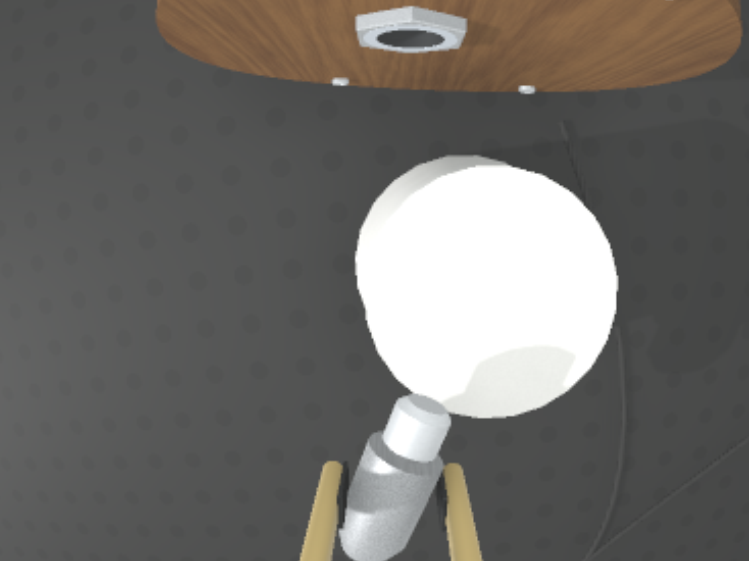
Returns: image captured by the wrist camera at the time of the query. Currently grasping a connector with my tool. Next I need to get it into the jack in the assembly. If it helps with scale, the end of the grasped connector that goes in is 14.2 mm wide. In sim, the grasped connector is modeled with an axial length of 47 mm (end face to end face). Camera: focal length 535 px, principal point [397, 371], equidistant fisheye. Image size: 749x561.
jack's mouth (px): [410, 39]
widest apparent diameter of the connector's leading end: 41 px
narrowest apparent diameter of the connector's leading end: 14 px
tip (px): [427, 404]
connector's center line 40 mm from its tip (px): [372, 531]
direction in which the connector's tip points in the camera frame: [0.35, -0.88, -0.31]
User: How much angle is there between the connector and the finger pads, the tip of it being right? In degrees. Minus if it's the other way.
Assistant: 20
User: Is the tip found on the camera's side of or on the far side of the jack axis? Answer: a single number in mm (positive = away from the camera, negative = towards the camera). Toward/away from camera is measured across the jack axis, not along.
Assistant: 0
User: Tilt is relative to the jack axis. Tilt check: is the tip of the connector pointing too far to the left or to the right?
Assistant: right
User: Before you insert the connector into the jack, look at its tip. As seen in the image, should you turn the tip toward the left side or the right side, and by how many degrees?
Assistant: The left side, 20 degrees
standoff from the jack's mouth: 84 mm
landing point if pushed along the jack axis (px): [437, 39]
